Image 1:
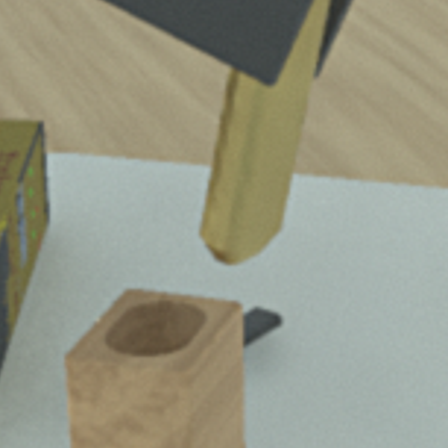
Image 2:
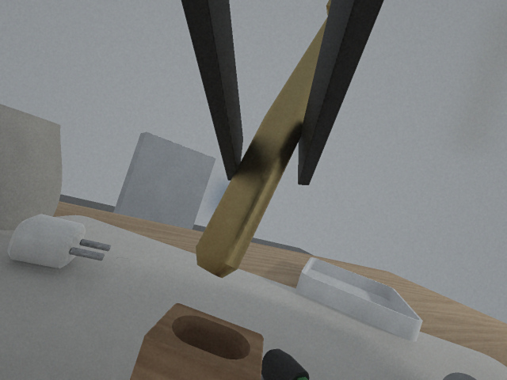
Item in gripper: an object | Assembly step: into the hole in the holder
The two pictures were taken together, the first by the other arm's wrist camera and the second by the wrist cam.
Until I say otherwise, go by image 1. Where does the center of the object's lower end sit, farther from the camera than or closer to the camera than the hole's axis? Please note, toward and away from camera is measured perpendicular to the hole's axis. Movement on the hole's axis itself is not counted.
Farther

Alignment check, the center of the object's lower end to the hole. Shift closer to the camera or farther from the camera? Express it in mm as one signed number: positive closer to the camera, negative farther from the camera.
3

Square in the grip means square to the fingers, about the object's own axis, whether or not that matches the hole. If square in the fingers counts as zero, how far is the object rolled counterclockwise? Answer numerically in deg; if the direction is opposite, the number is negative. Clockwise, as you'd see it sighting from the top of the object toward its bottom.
-20.4

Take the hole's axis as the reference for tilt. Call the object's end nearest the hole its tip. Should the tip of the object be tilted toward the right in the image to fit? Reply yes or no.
yes

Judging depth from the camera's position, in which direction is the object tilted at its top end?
Toward the camera's position

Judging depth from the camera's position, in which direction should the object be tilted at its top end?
Away from the camera's position

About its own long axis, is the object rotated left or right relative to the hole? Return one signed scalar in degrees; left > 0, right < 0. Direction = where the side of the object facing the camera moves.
23.3
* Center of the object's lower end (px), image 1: [236, 251]
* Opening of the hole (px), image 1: [156, 328]
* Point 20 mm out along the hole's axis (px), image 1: [151, 202]
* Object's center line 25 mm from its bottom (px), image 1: [265, 105]
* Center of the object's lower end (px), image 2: [209, 271]
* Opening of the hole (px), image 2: [211, 335]
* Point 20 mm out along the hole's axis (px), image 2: [237, 255]
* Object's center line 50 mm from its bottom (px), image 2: [281, 127]
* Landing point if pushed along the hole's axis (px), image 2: [197, 307]
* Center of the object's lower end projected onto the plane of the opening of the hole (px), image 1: [238, 317]
